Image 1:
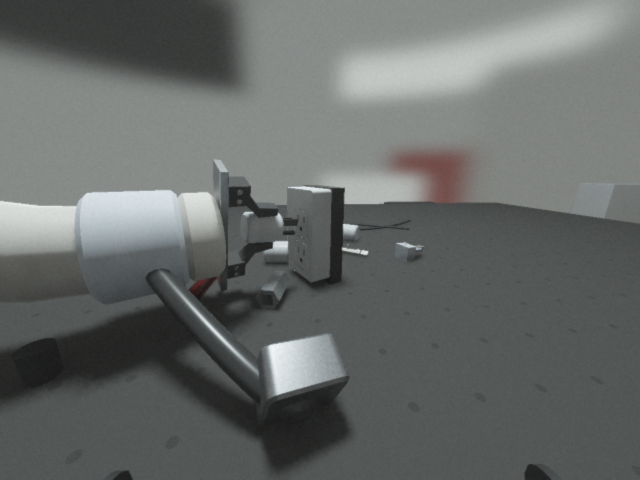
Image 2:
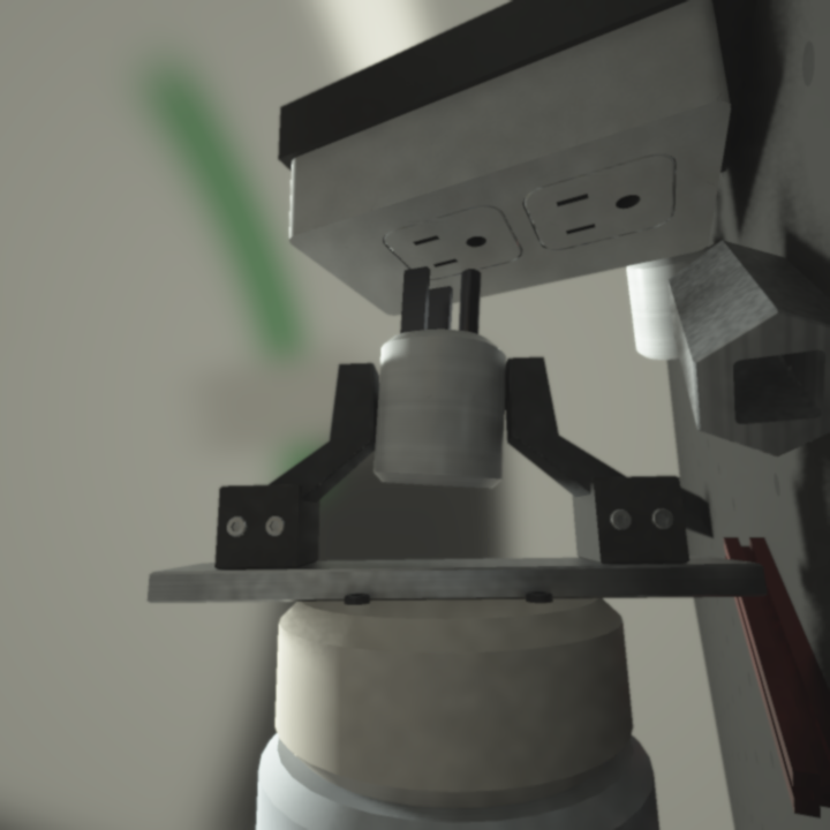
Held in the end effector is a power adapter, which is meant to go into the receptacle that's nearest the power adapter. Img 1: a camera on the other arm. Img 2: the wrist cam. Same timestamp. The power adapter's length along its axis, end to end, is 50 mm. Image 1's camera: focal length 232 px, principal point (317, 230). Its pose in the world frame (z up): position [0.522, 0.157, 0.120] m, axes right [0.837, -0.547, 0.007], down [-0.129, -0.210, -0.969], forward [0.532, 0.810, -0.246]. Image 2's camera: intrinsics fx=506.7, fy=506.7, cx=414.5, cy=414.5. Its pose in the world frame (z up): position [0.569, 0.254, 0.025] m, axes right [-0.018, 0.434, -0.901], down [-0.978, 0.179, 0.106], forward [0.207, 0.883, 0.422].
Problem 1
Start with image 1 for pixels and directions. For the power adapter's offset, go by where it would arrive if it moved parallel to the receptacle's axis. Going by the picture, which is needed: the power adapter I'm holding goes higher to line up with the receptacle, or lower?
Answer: higher
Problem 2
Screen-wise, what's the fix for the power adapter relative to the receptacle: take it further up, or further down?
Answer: Take it further up on the screen.
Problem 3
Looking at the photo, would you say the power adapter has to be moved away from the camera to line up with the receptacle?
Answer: Yes
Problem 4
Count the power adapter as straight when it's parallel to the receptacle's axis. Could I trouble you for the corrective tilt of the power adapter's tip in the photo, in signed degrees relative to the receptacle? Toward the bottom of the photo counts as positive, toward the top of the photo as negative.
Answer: -6.3°
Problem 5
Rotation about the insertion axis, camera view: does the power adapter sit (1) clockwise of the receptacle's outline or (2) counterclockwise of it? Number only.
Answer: 2
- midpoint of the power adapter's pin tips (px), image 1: (294, 226)
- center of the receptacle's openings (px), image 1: (300, 223)
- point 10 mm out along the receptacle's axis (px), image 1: (292, 224)
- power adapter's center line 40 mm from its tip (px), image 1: (255, 227)
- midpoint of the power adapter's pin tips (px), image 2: (448, 275)
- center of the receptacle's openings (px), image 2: (454, 247)
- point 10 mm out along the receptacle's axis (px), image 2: (455, 283)
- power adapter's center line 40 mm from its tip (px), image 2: (440, 441)
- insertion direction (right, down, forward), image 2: [-0.02, -0.98, 0.21]
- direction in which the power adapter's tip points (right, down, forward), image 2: [0.06, -0.99, 0.13]
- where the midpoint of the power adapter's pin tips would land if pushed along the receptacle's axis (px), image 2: (447, 233)
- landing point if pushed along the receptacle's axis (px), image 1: (304, 225)
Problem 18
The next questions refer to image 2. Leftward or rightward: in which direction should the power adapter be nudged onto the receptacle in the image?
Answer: Rightward
